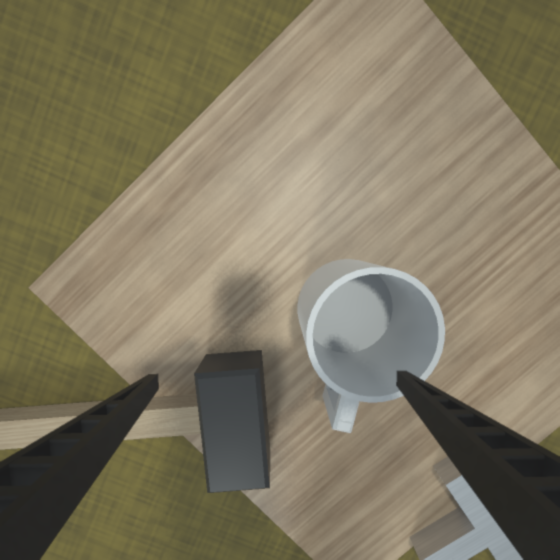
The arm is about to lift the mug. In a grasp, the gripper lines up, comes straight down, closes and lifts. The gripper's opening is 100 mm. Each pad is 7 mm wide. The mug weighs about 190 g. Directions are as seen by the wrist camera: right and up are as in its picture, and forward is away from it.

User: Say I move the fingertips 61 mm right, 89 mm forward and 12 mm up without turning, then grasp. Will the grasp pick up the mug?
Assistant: Yes

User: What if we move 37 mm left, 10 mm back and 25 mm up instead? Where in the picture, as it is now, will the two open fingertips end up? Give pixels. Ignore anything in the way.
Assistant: (55, 324) and (311, 321)

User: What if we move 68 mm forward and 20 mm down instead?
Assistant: (198, 379) and (358, 377)
